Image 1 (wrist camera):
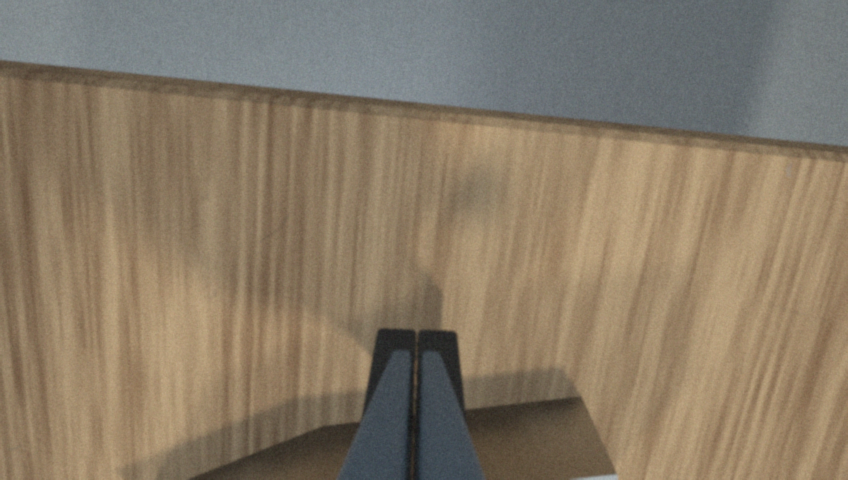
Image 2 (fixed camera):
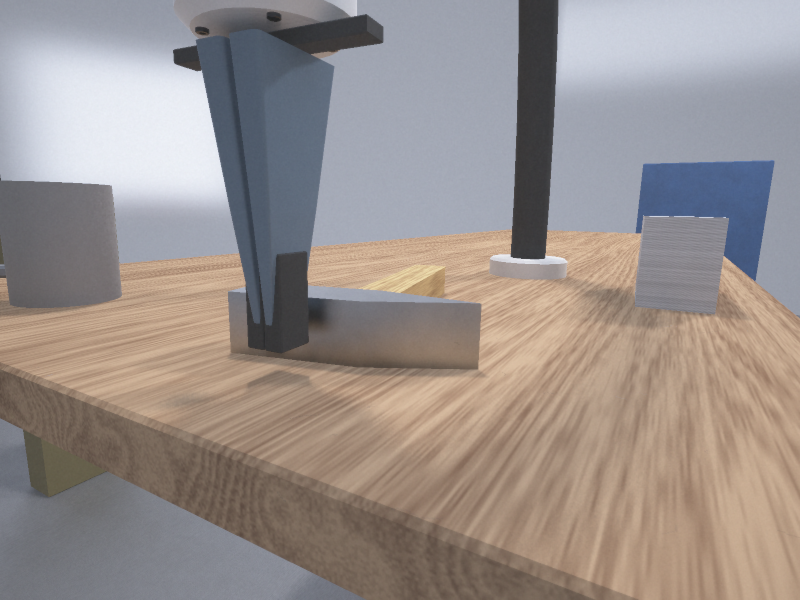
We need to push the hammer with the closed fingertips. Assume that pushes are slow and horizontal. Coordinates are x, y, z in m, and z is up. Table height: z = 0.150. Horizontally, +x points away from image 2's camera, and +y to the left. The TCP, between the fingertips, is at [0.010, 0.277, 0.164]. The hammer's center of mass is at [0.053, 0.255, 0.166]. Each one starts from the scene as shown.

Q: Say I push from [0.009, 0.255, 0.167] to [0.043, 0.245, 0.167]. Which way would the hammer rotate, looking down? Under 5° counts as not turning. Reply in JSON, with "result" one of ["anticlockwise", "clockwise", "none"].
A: {"result": "anticlockwise"}

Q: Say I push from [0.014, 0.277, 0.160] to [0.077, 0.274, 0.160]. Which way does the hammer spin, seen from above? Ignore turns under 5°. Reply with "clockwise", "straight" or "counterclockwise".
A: clockwise

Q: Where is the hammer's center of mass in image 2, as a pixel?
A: [341, 320]

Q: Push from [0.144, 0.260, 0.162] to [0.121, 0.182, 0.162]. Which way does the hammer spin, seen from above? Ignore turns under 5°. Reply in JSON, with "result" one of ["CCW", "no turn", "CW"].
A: {"result": "CW"}

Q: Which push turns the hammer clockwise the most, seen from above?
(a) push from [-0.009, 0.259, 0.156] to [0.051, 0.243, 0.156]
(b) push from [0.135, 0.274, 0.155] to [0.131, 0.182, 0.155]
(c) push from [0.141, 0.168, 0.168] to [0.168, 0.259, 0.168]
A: (b)

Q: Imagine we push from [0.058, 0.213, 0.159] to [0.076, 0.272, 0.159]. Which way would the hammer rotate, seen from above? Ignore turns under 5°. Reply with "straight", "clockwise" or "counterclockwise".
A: counterclockwise
